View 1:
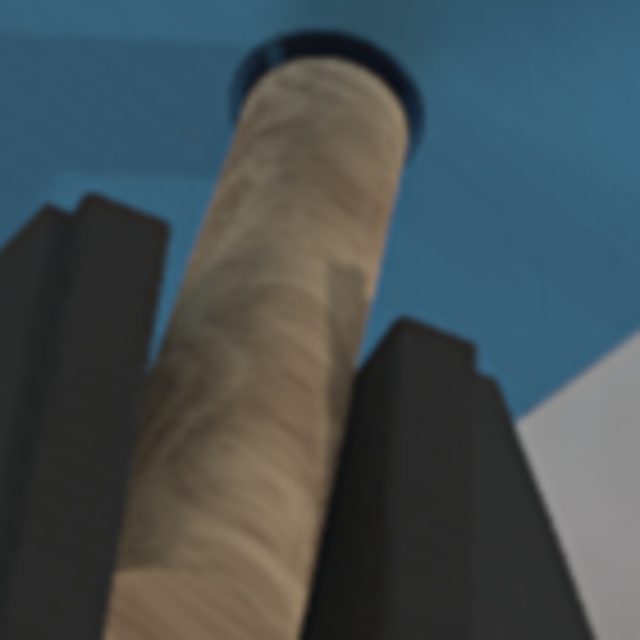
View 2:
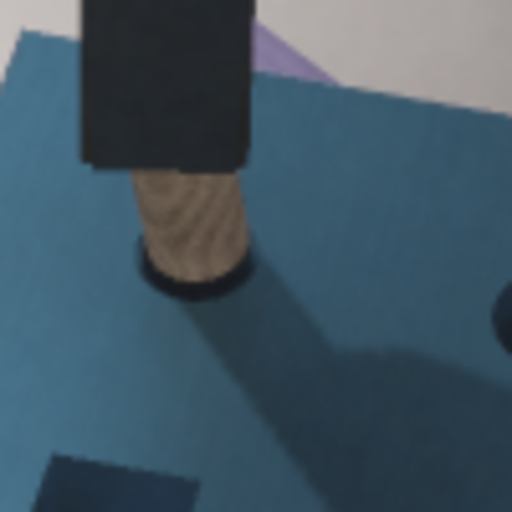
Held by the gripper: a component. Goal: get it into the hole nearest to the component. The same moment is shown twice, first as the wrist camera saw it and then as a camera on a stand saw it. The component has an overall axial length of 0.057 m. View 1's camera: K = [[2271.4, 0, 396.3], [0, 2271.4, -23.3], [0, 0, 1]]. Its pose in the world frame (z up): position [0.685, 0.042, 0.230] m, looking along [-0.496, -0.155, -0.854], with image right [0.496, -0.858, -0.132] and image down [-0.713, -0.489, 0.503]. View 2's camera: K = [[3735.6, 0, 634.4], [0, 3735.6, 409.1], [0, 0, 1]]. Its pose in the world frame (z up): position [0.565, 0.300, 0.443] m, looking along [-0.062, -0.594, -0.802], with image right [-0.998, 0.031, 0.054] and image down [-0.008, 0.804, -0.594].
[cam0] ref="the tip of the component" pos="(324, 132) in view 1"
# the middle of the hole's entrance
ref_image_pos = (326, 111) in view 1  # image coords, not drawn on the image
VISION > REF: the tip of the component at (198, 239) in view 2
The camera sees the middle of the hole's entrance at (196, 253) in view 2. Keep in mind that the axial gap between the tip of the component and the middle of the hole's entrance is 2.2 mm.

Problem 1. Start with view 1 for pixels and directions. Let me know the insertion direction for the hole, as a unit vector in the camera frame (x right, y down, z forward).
[0.13, -0.50, 0.85]

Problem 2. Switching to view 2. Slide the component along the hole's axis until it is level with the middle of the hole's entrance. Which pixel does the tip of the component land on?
(198, 251)

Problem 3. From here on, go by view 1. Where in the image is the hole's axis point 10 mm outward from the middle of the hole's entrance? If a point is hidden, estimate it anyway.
(304, 189)

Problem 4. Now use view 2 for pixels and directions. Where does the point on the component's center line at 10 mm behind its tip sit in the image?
(187, 188)

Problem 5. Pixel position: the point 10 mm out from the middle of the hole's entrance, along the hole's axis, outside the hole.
(193, 200)

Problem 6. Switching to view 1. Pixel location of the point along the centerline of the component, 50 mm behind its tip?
(195, 576)

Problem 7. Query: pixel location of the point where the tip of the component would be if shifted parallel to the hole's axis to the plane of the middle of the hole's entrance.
(328, 116)

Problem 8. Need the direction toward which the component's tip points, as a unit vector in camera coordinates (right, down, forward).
[0.11, -0.43, 0.90]

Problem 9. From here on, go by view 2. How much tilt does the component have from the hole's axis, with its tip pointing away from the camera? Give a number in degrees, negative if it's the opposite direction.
+1.2

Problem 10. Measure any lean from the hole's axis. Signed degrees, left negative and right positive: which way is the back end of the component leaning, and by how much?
-5.1°

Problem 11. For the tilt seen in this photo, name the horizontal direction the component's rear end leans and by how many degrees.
Left, 5.1°

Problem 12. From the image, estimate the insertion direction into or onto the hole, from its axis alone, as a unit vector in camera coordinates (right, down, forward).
[-0.05, 0.59, 0.80]

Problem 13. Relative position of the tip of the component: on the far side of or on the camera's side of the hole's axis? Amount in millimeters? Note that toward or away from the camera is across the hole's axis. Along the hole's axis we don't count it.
0 mm

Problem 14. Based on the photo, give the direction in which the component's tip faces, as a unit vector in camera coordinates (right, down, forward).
[0.03, 0.57, 0.82]

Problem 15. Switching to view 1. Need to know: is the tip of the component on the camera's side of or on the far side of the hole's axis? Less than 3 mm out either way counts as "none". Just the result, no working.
none

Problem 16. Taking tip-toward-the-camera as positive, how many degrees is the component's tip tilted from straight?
-5.2 degrees

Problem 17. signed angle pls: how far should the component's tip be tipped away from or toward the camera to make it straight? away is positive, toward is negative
-5.2°
